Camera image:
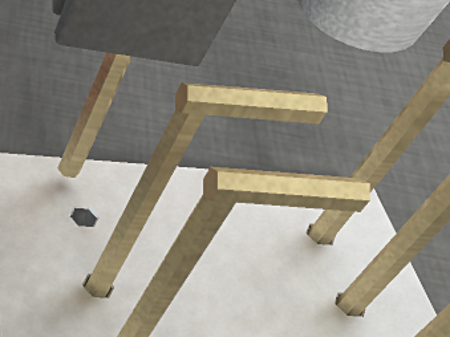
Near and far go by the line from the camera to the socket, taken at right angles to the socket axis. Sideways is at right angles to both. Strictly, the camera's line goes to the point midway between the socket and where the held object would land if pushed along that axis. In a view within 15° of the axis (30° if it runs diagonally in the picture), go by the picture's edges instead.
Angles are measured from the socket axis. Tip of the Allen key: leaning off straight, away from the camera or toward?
Toward

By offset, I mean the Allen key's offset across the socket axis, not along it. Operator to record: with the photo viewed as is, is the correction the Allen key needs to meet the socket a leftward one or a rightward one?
Rightward

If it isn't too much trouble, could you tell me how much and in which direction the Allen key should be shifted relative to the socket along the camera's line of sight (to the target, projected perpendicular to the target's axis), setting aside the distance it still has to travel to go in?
7 mm toward the camera

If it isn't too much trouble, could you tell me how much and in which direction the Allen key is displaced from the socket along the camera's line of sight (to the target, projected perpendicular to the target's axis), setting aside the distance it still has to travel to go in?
7 mm away from the camera
